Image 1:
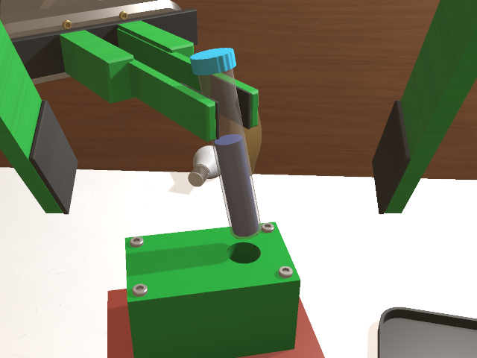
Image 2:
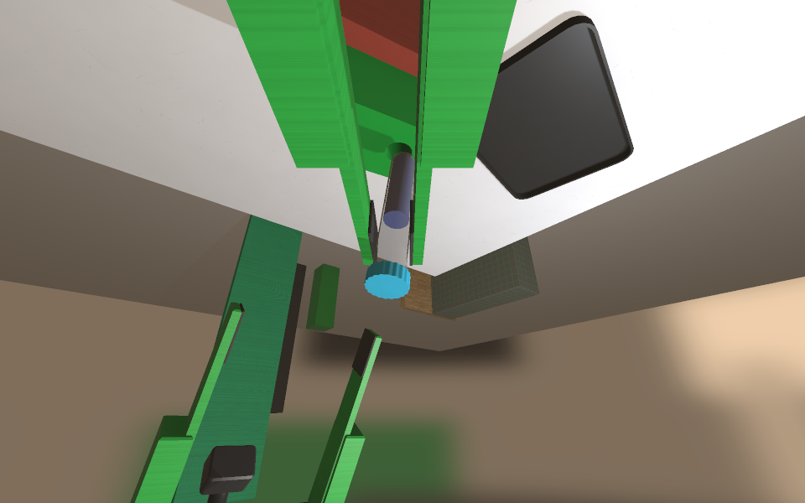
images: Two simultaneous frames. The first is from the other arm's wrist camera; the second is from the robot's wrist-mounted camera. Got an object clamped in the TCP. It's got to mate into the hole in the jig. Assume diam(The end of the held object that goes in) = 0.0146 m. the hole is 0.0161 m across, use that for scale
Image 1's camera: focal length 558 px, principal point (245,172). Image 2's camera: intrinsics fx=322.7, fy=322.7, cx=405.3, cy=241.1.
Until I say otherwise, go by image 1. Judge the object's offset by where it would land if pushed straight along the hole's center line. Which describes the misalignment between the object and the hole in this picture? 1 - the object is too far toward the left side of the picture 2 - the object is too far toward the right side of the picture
2
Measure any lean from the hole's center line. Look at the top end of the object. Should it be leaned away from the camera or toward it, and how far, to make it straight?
Toward the camera, 7 degrees
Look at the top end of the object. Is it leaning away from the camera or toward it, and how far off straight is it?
Away from the camera, 7 degrees
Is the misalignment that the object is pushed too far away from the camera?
Yes
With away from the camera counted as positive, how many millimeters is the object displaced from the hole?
3.7 mm
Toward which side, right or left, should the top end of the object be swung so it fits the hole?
right
